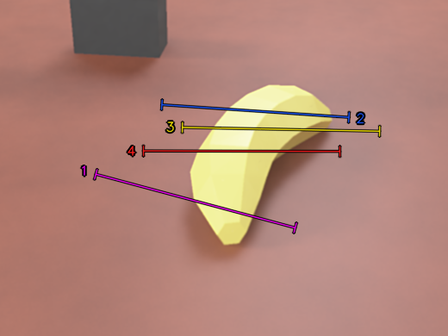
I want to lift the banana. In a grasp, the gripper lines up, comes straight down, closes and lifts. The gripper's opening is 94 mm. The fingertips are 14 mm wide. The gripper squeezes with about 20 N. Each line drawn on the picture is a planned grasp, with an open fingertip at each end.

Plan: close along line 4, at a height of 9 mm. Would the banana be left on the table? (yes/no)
no
